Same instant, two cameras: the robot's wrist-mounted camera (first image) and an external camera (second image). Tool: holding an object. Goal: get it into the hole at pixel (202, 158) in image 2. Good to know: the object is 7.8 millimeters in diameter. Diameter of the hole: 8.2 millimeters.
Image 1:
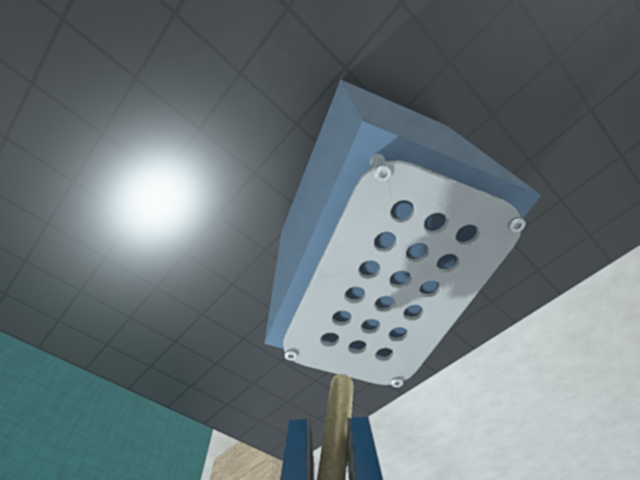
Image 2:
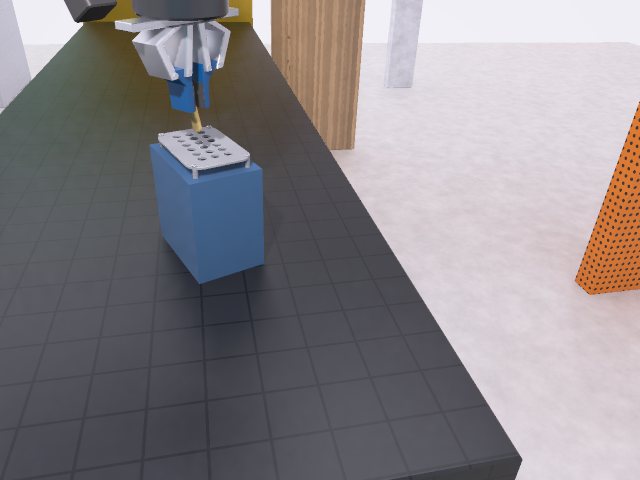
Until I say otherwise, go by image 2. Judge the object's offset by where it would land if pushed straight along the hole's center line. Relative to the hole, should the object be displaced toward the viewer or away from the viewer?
Toward the viewer
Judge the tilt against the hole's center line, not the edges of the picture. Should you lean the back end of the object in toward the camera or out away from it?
away
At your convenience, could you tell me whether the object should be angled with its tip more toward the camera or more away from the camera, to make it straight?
Toward
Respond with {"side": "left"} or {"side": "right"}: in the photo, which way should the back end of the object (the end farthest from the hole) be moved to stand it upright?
{"side": "right"}
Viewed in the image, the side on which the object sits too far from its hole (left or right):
Left
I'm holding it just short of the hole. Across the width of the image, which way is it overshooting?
To the left.
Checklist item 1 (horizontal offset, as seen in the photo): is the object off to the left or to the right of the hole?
Left
